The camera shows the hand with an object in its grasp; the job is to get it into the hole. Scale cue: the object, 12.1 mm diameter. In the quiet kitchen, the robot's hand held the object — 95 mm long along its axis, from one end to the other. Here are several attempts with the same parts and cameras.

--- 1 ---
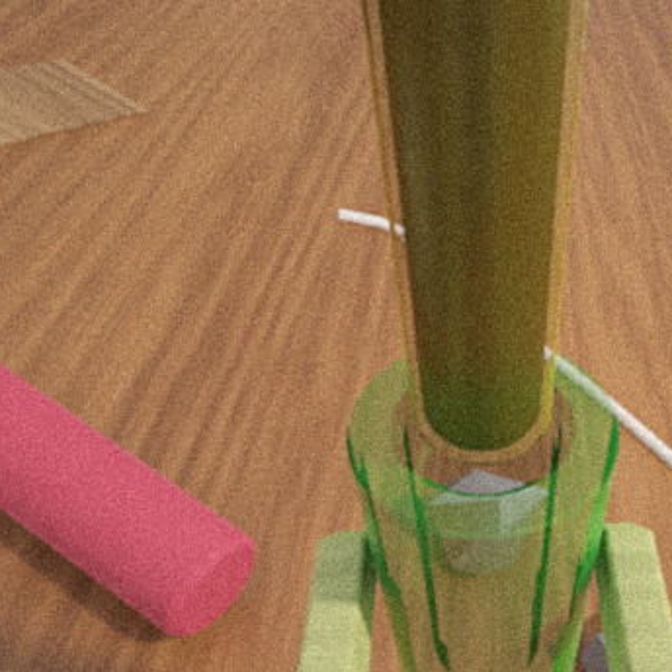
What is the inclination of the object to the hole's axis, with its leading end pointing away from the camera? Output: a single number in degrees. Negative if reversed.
0
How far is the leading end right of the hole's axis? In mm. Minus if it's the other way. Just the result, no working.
0.0
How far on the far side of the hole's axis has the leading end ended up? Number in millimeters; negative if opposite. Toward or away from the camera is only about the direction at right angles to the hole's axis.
0.0
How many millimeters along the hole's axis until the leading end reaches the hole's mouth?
0.6 mm

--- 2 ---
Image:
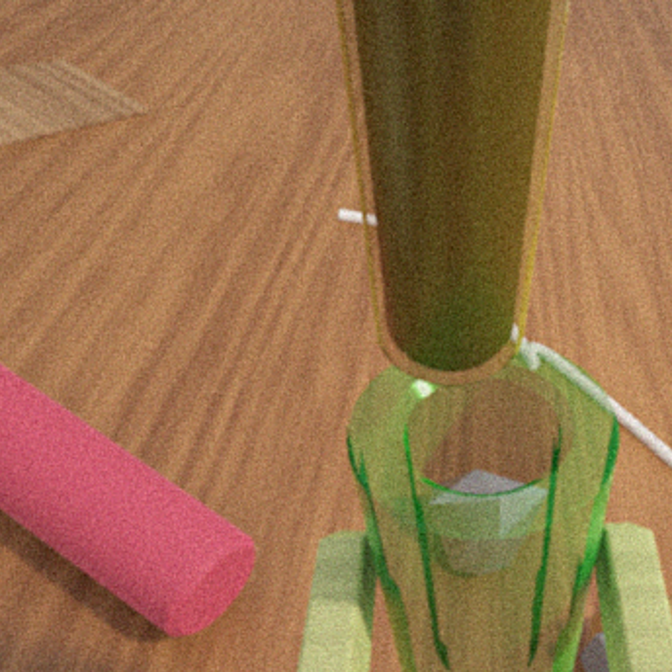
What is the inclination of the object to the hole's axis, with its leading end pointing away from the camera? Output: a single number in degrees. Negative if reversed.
8
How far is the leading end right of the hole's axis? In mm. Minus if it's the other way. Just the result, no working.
-2.4
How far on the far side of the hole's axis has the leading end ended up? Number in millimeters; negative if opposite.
2.3
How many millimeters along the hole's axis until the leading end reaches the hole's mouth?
8.4 mm

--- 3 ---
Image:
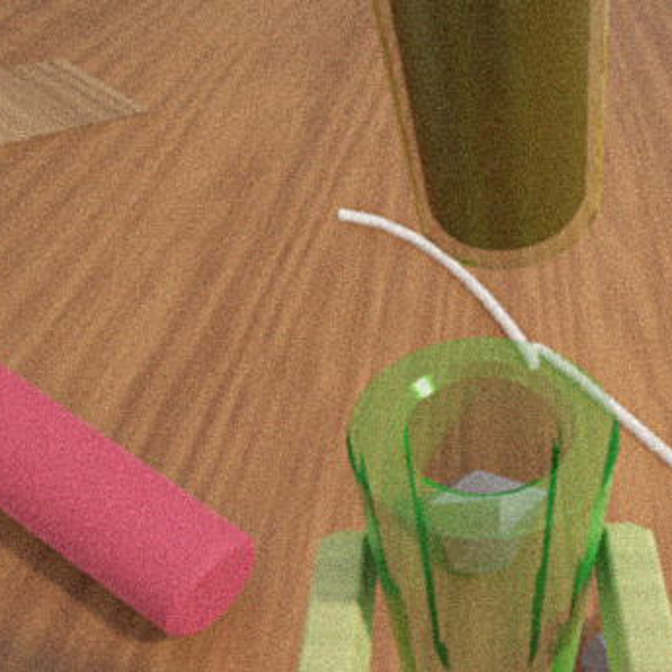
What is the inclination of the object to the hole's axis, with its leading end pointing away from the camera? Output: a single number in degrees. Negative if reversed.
6
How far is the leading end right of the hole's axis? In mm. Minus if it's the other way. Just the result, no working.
2.0
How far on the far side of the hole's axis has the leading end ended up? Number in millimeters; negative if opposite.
-0.1
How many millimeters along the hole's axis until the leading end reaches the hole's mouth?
20.4 mm

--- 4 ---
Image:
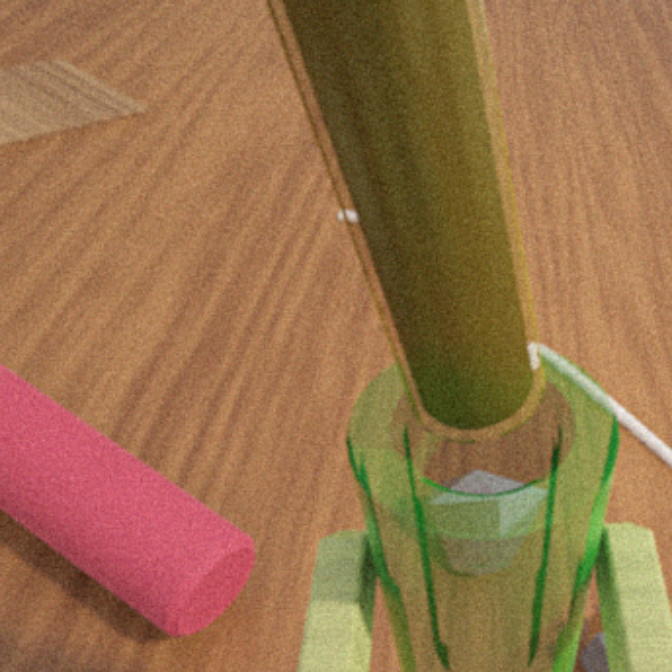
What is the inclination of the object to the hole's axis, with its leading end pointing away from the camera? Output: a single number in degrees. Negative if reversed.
-3
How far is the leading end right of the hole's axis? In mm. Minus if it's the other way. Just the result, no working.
-0.1
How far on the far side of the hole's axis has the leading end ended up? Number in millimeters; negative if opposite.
1.8
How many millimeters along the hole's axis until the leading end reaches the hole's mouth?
1.2 mm

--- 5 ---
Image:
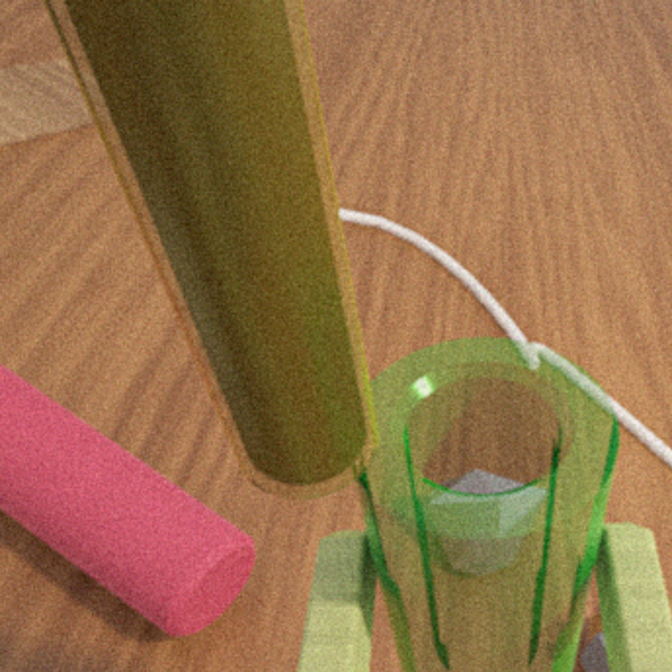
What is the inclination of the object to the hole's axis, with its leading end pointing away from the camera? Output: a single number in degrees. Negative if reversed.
0
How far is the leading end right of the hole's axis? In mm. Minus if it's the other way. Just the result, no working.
-15.3
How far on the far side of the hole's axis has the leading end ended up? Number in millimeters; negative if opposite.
-0.3
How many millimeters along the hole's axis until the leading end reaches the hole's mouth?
0.2 mm

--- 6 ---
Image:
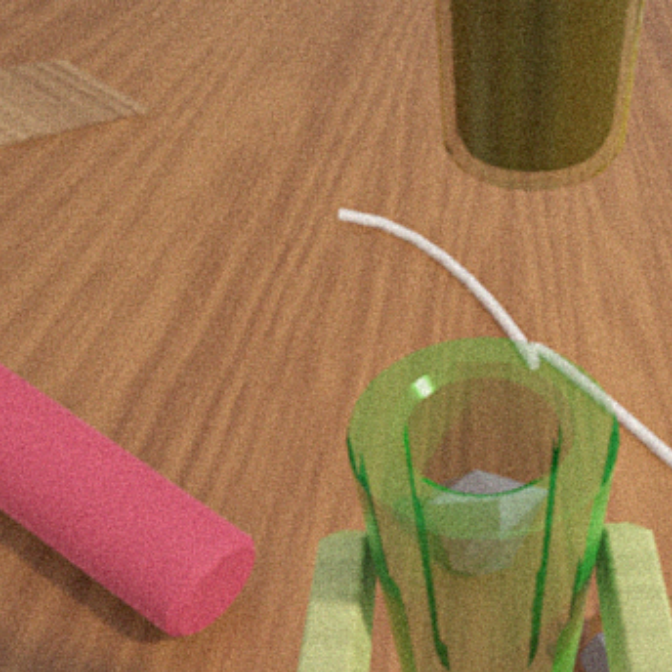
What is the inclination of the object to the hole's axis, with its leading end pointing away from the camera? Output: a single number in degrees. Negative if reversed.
0
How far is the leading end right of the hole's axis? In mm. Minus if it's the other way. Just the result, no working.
3.6
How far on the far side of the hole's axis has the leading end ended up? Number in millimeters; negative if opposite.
3.8
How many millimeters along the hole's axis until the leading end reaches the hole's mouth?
22.9 mm

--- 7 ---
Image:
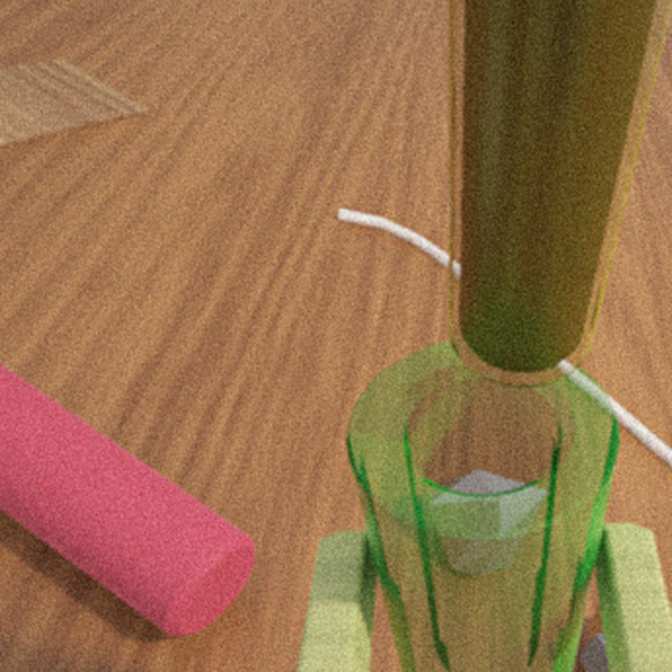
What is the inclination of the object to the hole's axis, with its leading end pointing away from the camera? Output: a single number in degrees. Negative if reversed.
5
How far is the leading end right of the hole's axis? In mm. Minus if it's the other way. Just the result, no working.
3.2
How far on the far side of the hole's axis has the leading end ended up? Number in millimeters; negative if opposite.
3.1
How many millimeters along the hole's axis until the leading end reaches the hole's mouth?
7.1 mm

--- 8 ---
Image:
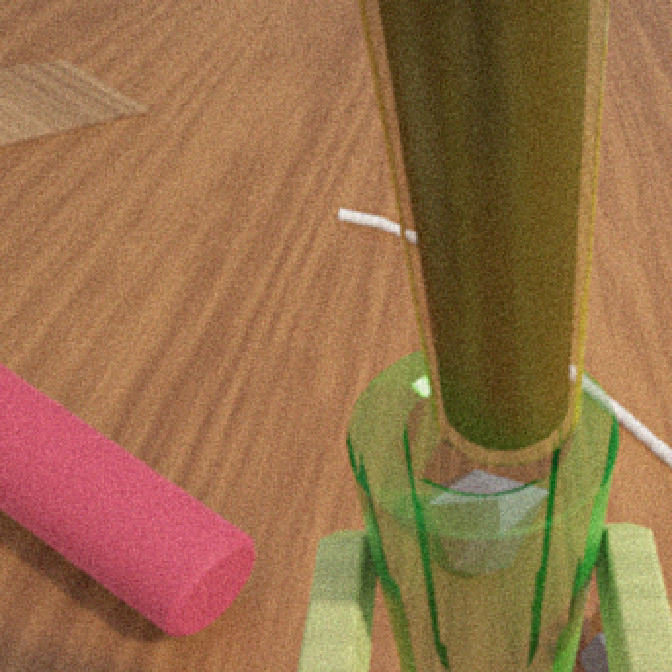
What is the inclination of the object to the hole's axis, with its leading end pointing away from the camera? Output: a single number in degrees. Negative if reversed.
3
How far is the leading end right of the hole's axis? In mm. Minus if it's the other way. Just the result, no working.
2.1
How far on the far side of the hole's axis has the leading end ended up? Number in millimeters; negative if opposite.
-2.5
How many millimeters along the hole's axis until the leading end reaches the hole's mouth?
3.7 mm
